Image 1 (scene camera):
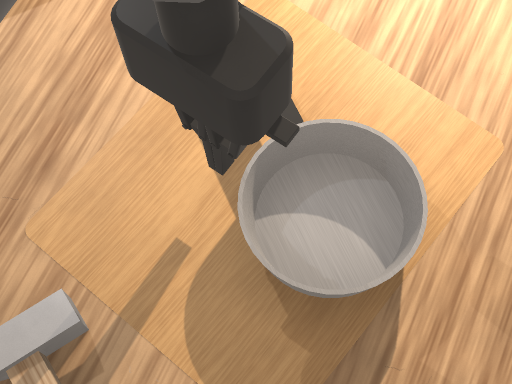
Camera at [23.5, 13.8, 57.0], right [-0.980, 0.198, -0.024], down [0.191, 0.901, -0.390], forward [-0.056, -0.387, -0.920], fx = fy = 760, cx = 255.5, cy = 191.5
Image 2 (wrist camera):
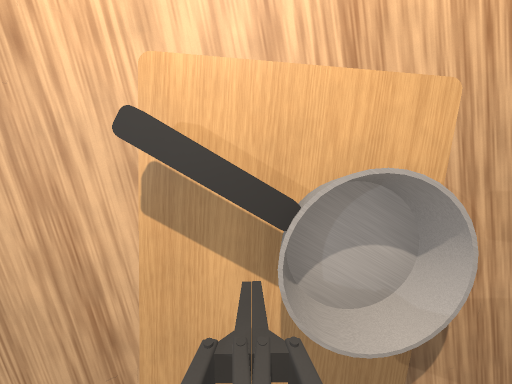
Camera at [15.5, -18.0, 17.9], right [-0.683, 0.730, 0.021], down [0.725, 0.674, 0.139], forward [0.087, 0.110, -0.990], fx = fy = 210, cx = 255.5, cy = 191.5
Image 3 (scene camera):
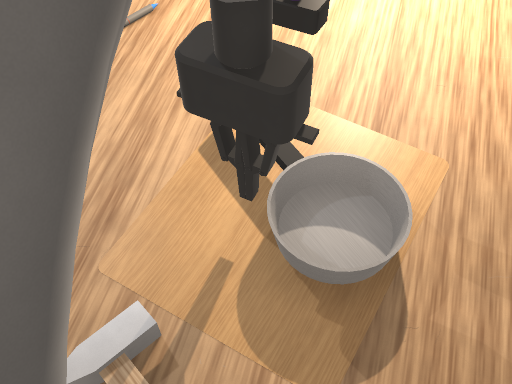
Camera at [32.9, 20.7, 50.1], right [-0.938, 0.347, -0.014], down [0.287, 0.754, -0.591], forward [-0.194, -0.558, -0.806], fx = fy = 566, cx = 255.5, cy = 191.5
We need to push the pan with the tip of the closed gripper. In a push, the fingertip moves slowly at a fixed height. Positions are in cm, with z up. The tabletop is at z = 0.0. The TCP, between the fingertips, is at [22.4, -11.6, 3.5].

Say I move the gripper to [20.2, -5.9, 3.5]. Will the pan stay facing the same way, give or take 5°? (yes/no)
no

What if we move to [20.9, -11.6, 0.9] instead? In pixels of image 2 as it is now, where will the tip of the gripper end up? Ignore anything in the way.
[263, 260]

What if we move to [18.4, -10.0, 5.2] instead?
[312, 280]

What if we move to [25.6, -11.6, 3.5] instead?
[222, 320]

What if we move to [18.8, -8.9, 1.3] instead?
[304, 265]

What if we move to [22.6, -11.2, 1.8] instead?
[253, 283]

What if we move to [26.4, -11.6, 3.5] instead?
[215, 327]
